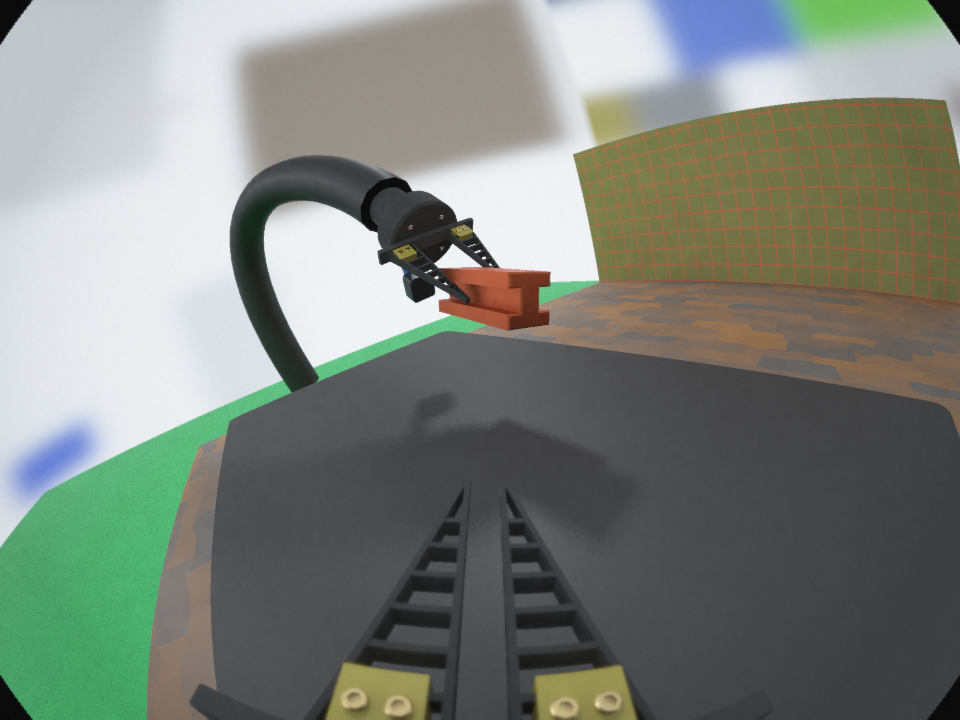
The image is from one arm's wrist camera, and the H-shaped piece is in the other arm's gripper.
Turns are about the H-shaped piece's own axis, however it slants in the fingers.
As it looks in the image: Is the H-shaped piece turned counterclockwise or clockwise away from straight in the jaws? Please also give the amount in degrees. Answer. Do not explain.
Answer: Clockwise, 18°
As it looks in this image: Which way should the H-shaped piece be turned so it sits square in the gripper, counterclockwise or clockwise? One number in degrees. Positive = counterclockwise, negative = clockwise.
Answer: +18
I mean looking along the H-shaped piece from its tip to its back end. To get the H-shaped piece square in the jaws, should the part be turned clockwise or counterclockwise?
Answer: Counterclockwise
